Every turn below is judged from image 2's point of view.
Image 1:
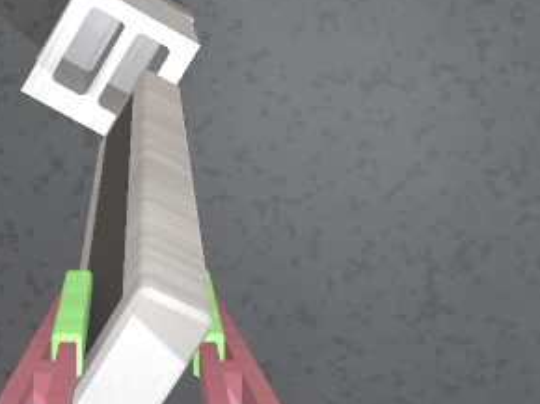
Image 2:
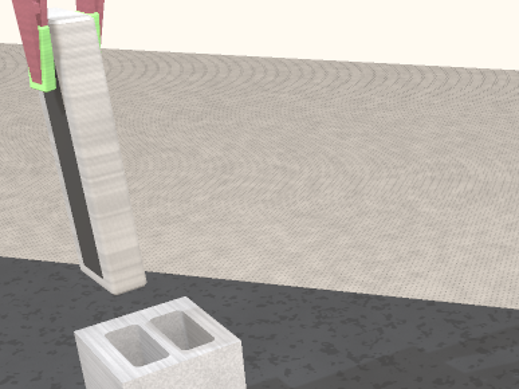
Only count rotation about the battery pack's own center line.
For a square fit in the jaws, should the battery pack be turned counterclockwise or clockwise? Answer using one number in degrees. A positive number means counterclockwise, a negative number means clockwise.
28.3
